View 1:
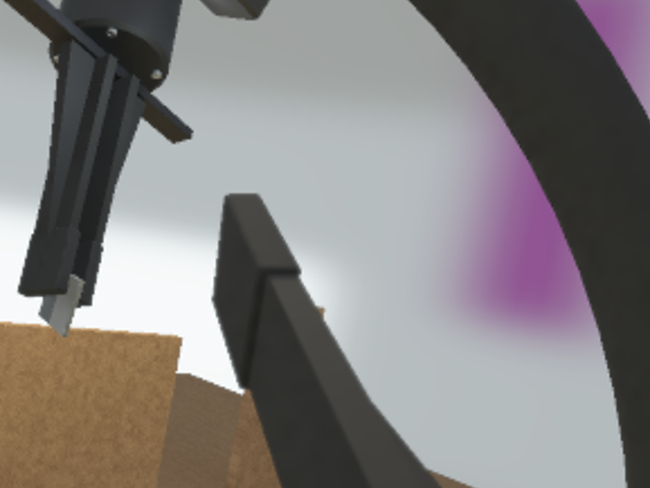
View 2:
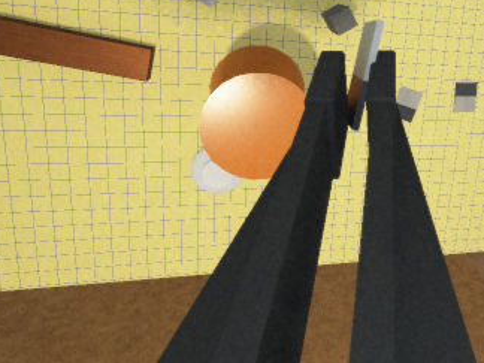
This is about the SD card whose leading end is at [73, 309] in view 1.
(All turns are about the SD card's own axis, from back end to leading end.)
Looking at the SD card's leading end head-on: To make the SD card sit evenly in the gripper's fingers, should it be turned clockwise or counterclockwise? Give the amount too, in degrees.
Clockwise, 13 deg
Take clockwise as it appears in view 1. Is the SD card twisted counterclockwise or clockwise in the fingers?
Counterclockwise
